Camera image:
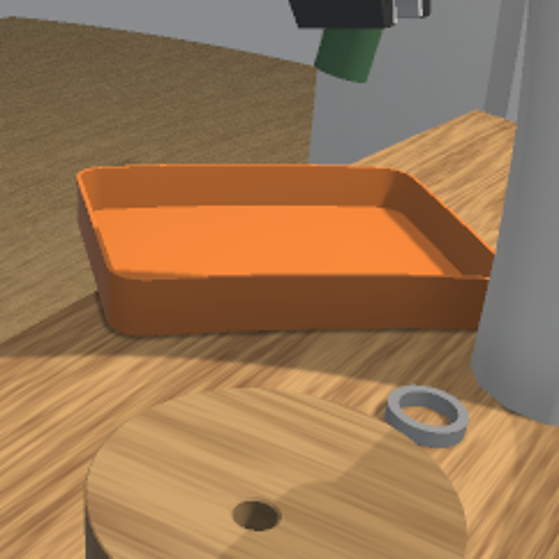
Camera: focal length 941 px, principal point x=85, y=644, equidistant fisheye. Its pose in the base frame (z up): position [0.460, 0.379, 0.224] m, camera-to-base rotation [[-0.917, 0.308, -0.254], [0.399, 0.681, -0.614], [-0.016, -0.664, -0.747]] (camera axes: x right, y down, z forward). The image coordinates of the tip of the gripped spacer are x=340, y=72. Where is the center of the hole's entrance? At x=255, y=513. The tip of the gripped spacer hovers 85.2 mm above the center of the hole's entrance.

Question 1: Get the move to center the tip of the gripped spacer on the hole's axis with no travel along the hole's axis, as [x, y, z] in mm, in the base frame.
[12.4, 7.4, 0.0]

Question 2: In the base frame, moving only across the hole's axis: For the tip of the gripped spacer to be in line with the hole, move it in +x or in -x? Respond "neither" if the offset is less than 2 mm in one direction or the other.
+x

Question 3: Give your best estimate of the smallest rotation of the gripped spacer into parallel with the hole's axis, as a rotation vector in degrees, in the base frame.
[6, 8, 0]

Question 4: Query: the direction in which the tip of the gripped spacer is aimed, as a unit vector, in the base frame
[0.15, -0.10, -0.98]

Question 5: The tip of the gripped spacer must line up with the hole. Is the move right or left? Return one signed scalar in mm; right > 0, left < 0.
-5.3

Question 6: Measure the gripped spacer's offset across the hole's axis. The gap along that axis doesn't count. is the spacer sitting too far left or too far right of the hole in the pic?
too far right

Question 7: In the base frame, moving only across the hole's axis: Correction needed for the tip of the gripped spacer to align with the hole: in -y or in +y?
+y

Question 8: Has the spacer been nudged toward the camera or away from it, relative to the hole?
Away from it

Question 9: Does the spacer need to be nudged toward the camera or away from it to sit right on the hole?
Toward it

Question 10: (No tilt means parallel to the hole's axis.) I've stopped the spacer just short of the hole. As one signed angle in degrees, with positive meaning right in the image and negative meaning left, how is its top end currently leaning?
10°

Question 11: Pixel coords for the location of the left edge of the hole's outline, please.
x=232, y=509

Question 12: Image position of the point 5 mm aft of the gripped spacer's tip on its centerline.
x=348, y=45

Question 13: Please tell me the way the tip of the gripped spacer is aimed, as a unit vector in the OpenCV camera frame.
[-0.16, 0.63, 0.76]

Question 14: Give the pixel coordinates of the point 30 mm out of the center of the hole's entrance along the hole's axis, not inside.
x=272, y=386

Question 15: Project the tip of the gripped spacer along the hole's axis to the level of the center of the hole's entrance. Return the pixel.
x=287, y=477
